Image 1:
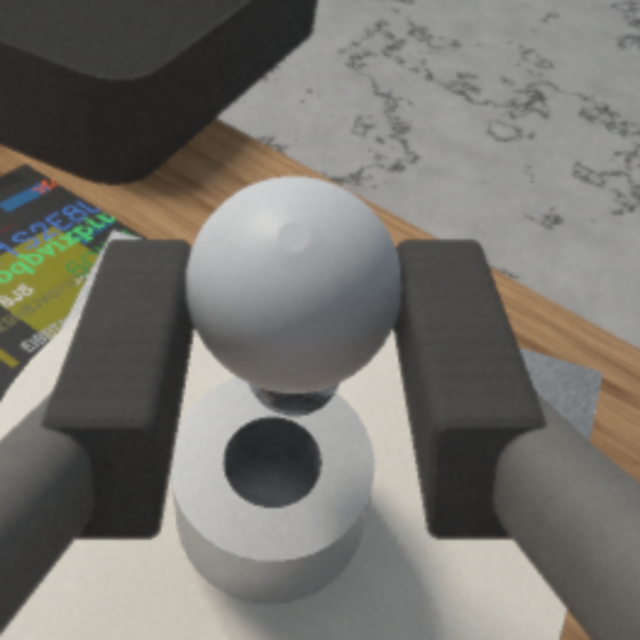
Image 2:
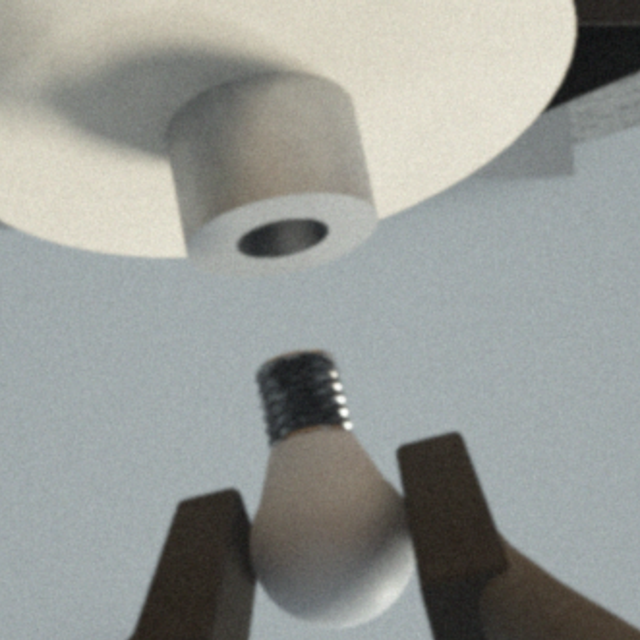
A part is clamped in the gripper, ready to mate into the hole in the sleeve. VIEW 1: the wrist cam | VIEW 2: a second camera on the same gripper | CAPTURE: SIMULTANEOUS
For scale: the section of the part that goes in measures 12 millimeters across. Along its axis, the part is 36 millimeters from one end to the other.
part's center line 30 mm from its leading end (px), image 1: (294, 265)
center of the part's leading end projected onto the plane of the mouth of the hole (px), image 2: (273, 253)

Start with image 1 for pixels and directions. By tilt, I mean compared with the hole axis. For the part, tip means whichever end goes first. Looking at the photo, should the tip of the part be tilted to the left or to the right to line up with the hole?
To the left.

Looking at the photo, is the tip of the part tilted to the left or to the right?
To the right.
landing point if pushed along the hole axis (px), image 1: (289, 433)
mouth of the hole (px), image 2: (282, 239)
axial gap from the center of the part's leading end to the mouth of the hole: 16.8 mm
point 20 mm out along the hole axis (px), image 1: (275, 388)

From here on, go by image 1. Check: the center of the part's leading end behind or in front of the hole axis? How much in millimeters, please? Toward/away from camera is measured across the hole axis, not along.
behind, 4.2 mm
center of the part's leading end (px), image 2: (295, 367)
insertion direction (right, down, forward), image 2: [-0.19, -0.97, 0.14]
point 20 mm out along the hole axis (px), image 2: (310, 379)
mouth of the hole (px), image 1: (272, 461)
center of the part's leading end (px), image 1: (294, 370)

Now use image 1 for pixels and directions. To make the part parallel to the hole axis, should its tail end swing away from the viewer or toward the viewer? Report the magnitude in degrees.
away, 9°
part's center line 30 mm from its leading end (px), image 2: (340, 576)

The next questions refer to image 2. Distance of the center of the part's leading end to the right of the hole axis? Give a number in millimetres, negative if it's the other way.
-1.7

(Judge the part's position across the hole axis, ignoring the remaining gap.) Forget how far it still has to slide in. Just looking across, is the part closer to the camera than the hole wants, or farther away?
farther away

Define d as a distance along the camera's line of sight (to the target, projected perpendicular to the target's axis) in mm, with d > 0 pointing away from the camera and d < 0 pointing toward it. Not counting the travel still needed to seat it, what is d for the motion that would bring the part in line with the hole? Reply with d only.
-4.3
